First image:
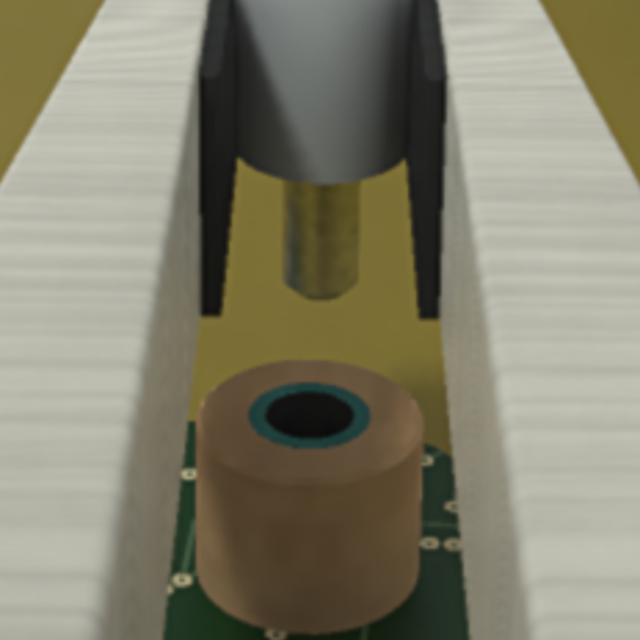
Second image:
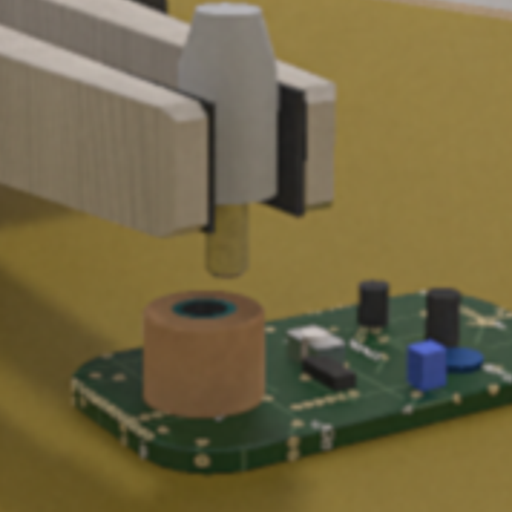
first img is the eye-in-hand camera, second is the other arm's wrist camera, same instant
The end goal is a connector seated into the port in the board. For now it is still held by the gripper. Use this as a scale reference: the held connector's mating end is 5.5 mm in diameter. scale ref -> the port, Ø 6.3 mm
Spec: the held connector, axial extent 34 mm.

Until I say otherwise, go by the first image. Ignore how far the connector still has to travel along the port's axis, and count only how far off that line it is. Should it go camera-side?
Yes.
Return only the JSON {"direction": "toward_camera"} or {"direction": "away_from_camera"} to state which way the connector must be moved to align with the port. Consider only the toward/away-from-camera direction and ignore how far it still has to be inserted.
{"direction": "toward_camera"}
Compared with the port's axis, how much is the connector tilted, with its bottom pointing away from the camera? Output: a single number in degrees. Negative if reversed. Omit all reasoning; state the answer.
0
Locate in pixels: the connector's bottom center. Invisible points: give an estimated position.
[320, 287]
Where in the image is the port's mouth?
[309, 415]
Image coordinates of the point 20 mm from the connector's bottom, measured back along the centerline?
[323, 24]
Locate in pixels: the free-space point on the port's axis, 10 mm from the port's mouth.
[311, 286]
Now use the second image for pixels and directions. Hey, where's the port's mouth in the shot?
[204, 308]
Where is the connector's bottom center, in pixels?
[226, 273]
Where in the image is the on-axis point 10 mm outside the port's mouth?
[204, 235]
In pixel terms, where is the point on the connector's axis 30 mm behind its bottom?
[228, 42]
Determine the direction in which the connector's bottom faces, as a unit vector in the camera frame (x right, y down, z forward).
[-0.04, 0.96, 0.28]
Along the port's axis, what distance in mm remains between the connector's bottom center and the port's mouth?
7 mm
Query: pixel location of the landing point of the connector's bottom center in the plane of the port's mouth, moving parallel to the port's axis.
[226, 322]
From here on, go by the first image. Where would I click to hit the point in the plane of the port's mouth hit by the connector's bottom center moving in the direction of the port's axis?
[319, 369]
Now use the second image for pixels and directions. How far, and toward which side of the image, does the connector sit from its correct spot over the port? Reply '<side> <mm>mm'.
right 3mm
